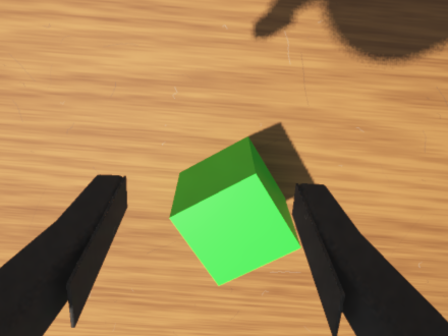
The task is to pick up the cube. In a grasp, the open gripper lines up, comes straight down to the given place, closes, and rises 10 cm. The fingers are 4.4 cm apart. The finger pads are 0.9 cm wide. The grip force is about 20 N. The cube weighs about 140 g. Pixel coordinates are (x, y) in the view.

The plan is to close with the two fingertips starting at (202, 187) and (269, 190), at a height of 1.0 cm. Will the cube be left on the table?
Yes.
